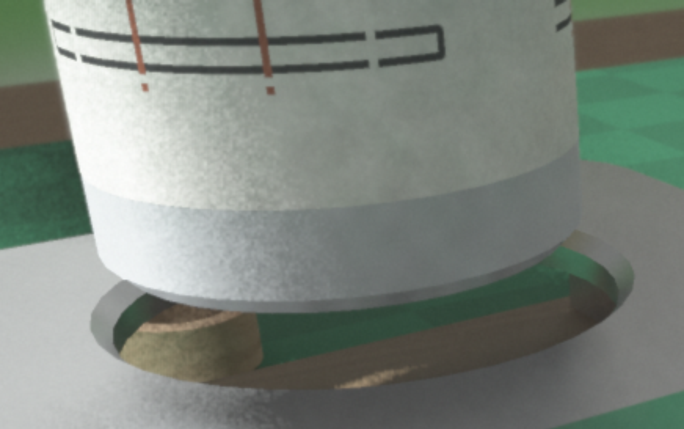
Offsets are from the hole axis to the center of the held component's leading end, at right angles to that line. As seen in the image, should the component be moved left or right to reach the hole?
Right
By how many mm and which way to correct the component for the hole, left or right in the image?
1.7 mm right
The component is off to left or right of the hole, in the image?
Left
